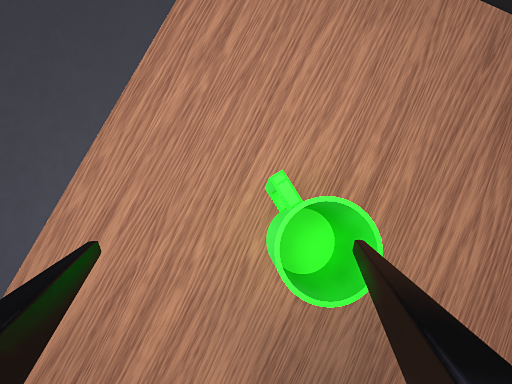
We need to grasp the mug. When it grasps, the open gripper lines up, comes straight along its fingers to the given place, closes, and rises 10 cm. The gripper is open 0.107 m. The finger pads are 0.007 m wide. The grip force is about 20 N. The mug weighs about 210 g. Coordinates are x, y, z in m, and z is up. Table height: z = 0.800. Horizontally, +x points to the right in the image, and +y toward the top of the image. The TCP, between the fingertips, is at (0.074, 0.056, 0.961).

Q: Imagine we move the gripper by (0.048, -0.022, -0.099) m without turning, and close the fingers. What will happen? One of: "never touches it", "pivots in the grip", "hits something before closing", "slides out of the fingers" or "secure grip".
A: secure grip

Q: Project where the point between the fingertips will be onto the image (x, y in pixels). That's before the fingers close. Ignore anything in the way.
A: (298, 262)

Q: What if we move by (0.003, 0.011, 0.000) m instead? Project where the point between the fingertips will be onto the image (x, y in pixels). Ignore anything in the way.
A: (235, 220)

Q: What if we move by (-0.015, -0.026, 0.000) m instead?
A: (190, 309)

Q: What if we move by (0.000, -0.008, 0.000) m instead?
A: (227, 265)

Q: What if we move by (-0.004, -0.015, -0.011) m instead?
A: (221, 277)
